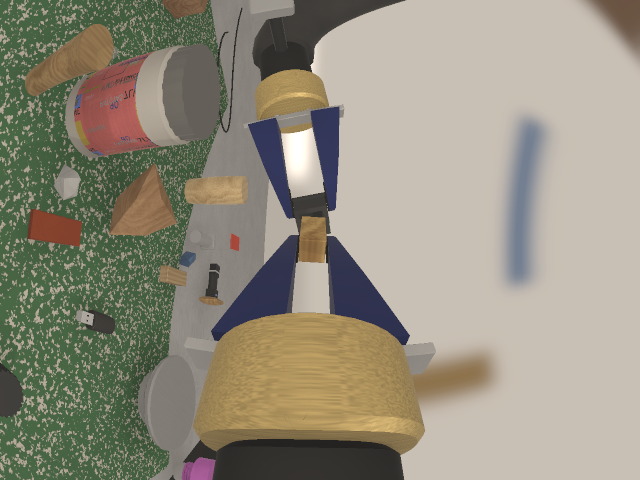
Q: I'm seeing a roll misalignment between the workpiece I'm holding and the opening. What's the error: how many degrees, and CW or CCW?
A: 14° CW
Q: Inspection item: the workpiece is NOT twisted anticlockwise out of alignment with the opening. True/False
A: True
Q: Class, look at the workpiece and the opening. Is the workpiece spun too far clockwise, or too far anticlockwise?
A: clockwise
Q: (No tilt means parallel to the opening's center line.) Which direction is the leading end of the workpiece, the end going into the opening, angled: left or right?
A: right
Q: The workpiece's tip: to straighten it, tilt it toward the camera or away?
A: Toward, by 2°.
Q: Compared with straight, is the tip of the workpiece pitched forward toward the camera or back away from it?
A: The tip is pitched back away from the camera.
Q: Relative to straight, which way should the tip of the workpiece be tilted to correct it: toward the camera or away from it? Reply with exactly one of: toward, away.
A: toward
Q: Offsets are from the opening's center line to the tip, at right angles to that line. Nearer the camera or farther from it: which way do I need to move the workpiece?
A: Farther from it.
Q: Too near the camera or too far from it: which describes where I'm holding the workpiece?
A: Too near the camera.
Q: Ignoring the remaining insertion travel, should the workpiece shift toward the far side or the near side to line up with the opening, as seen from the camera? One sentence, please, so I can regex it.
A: It should shift toward the far side.
